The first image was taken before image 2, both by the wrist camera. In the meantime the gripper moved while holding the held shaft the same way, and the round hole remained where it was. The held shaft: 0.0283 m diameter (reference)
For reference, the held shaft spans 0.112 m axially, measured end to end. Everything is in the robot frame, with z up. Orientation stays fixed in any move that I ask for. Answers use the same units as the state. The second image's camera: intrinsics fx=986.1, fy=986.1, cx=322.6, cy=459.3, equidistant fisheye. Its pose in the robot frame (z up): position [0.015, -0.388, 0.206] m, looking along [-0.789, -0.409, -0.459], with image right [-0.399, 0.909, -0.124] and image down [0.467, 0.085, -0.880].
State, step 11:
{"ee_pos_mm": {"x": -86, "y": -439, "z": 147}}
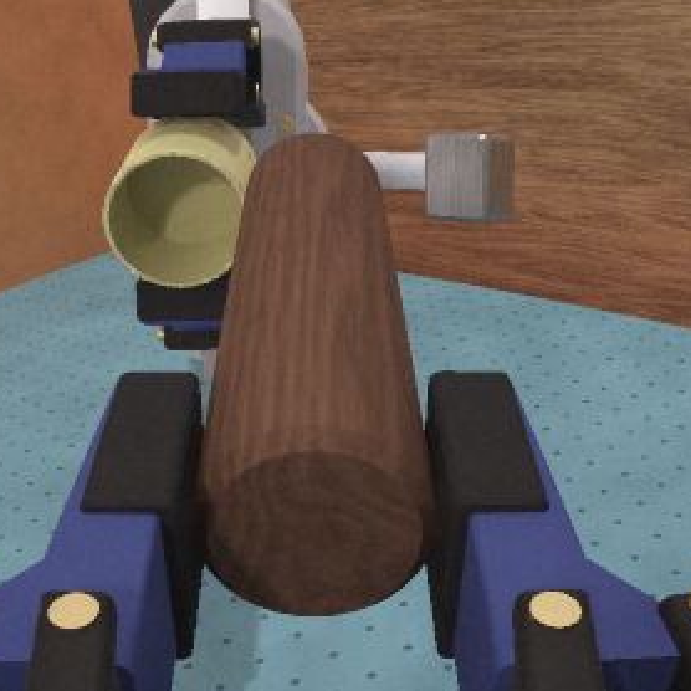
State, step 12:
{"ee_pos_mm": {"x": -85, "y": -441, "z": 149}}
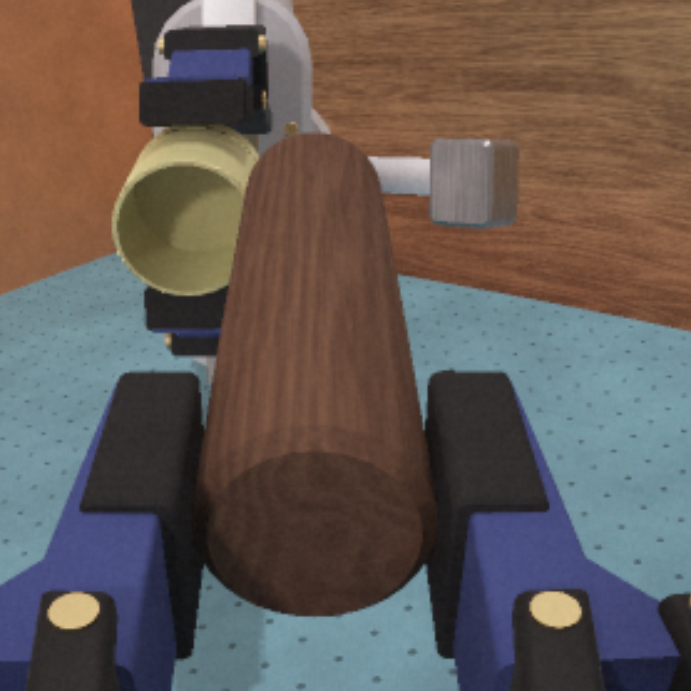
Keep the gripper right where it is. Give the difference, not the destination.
{"x": 0, "y": 0, "z": 0}
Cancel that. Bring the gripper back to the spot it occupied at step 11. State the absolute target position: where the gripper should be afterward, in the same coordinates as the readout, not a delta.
{"x": -86, "y": -439, "z": 147}
